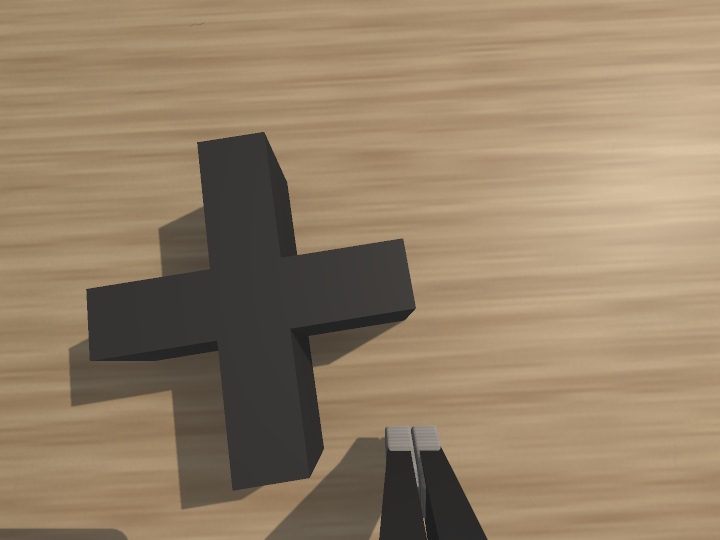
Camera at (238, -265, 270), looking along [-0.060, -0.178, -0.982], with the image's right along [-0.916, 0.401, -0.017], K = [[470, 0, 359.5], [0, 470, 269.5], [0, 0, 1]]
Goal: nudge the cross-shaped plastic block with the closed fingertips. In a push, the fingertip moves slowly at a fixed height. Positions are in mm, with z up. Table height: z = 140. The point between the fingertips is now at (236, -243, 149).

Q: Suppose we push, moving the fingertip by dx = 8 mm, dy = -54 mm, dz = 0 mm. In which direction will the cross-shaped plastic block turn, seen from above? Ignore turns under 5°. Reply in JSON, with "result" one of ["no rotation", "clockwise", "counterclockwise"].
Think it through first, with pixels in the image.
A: The push goes from (410, 439) to (295, 253).
In the image, it goes mostly up.
The center of mass is at (265, 306). Projected to the push's height, it's at (270, 309).
The push's line passes right of the center of mass.
Pushing up, right of the center of mass, turns it counterclockwise.
Answer: {"result": "counterclockwise"}
